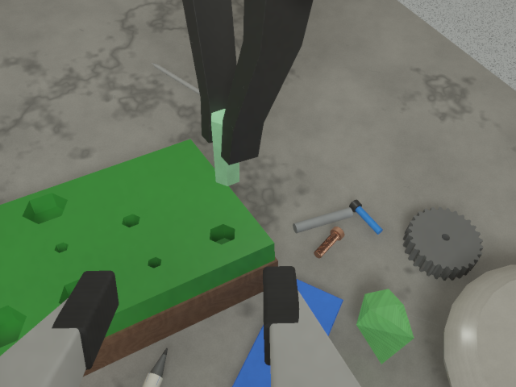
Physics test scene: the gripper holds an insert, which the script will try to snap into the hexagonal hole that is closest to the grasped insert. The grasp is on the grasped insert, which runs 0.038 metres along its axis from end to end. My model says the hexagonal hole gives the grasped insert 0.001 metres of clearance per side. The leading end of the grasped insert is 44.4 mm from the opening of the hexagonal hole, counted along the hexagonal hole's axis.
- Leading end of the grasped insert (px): (227, 177)
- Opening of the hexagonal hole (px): (222, 234)
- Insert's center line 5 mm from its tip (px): (227, 170)
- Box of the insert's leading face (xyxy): [215, 169, 239, 185]
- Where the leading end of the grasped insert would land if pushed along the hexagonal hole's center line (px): (232, 235)
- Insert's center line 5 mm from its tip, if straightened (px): (227, 170)
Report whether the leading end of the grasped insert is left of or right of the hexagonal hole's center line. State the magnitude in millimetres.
Right, 6.0 mm
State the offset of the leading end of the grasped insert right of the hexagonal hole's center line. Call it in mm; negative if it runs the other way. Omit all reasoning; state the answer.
+6.0
